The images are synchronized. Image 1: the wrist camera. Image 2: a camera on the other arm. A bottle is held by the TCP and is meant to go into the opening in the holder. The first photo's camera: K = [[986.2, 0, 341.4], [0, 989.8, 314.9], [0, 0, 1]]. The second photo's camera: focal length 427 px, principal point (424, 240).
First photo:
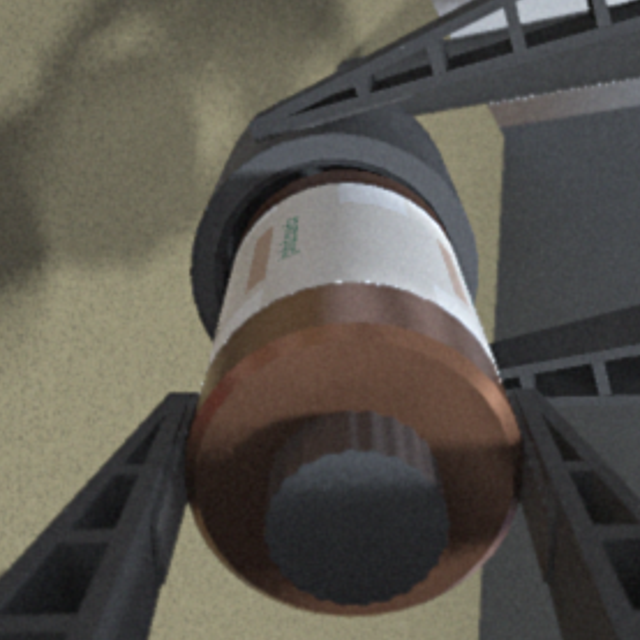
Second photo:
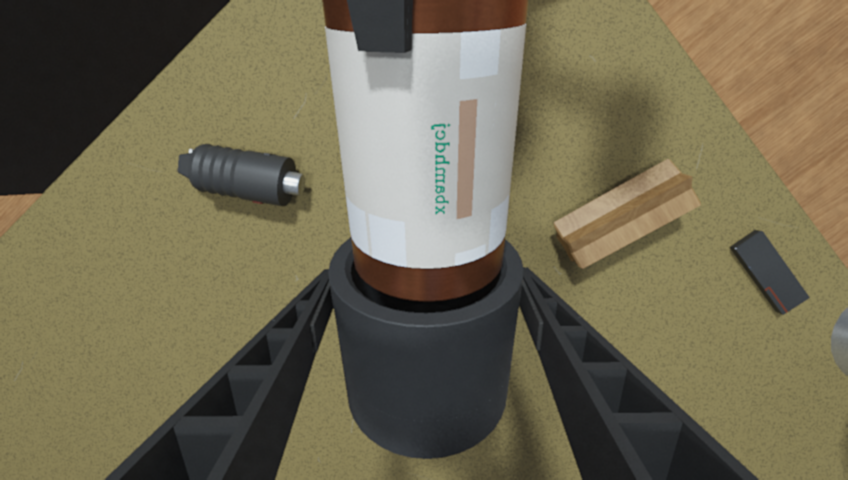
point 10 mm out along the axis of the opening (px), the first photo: (334, 292)
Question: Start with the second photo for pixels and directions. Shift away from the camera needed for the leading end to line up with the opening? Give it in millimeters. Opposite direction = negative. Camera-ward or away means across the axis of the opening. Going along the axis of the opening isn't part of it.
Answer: 2.9
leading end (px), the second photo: (428, 257)
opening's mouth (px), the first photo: (334, 278)
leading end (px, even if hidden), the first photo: (344, 275)
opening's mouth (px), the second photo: (425, 260)
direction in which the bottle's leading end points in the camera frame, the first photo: [-0.01, -0.38, 0.93]
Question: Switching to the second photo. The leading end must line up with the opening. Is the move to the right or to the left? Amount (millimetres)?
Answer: left, 1.0 mm
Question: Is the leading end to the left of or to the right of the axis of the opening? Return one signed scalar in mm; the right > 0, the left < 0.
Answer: 1.0
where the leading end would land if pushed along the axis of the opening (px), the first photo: (344, 271)
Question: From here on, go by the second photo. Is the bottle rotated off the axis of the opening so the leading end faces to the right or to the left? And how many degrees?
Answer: 0°
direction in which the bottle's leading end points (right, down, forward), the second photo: [0.02, 0.85, 0.52]
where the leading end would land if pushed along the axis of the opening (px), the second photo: (428, 264)
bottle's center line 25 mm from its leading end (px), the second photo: (427, 196)
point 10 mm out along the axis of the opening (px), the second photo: (425, 237)
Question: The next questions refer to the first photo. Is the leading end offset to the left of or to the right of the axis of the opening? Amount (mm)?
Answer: right, 2.5 mm
